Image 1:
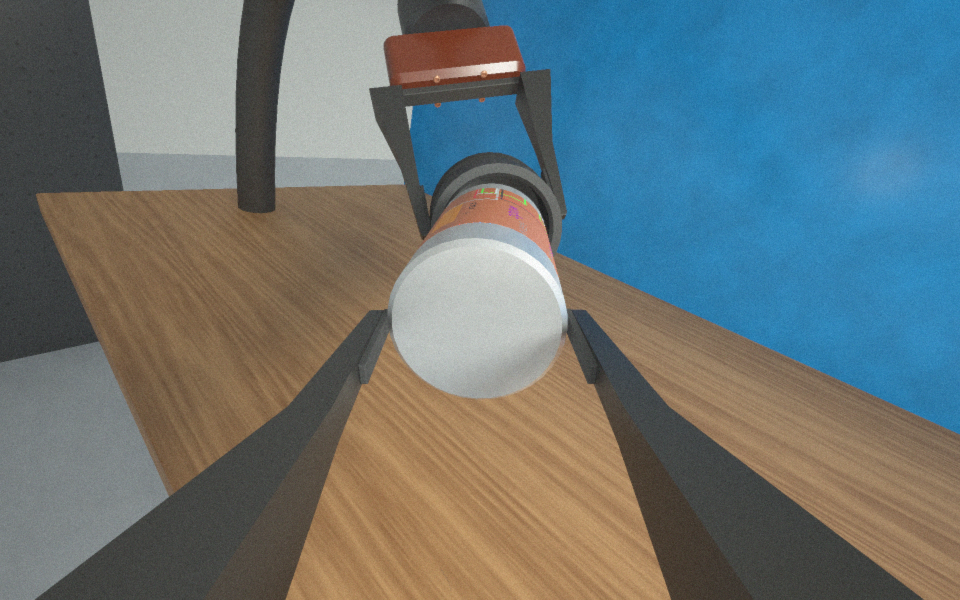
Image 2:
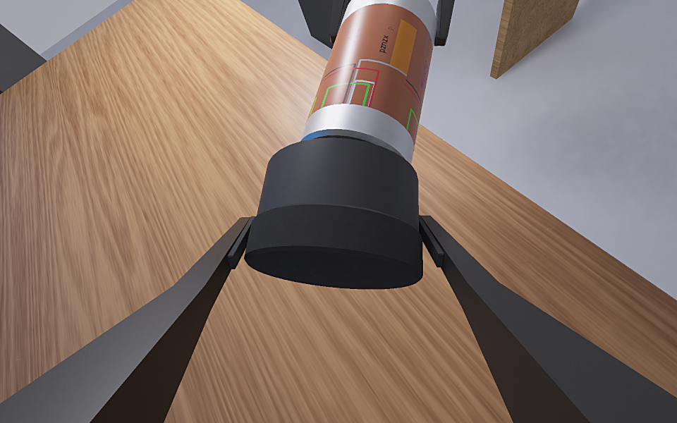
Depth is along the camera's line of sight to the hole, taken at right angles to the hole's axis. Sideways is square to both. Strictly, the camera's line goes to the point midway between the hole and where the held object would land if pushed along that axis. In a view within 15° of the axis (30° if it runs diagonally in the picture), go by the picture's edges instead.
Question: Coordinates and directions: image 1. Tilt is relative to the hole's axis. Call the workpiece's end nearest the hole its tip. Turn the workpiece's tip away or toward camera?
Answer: toward
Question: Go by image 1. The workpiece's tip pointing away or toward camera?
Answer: away
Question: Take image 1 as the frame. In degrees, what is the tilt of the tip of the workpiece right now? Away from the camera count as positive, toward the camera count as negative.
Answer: +4°
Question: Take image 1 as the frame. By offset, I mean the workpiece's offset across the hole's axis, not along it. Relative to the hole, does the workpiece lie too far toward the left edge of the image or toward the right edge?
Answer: It lies too far toward the left edge.
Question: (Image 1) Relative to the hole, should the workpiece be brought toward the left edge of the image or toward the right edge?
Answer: It should be brought toward the right edge.
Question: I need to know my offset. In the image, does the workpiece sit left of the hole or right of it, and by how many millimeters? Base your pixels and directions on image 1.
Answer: Left of it, 4.2 mm
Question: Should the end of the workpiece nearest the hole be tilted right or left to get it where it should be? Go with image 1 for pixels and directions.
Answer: left
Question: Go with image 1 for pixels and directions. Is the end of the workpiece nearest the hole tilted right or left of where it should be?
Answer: right
